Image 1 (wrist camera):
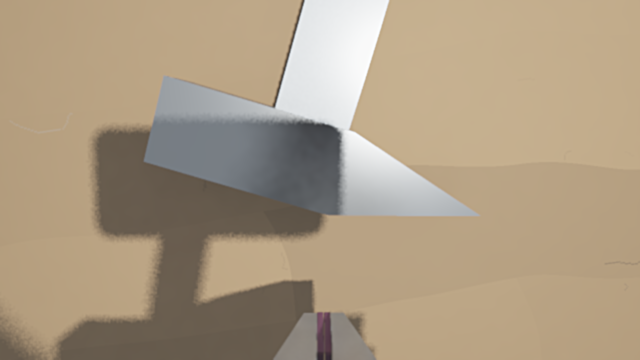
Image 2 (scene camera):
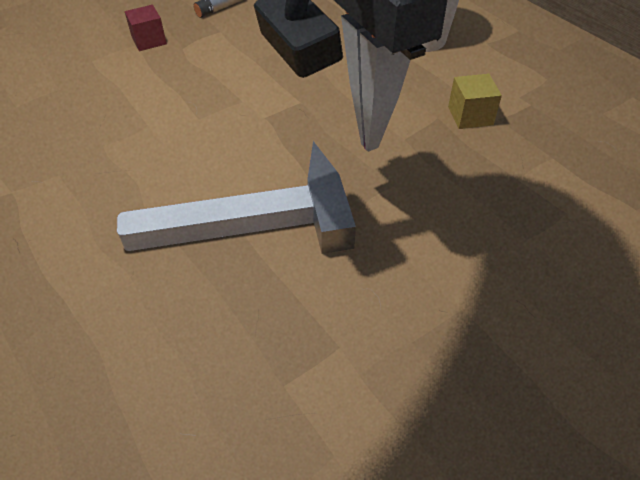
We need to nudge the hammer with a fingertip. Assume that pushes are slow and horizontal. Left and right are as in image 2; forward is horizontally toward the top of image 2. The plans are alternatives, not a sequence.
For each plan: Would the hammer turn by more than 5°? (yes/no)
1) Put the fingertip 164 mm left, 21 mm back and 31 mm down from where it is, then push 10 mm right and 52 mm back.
yes
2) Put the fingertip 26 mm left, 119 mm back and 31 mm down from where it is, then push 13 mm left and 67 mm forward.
no
